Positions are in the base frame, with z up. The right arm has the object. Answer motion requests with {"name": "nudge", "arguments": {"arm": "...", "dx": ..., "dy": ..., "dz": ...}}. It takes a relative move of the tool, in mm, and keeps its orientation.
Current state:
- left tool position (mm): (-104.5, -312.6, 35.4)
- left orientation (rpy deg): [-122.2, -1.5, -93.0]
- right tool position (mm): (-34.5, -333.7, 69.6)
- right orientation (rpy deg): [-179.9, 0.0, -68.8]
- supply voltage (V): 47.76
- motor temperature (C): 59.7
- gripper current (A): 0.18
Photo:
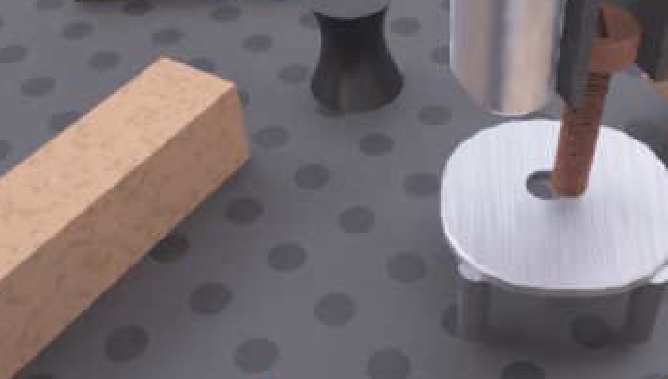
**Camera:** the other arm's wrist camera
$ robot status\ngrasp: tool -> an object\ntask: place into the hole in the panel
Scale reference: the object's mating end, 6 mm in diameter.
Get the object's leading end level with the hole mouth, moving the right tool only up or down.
{"name": "nudge", "arguments": {"arm": "right", "dx": 0.0, "dy": 0.0, "dz": -2.0}}
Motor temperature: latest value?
59.7 C
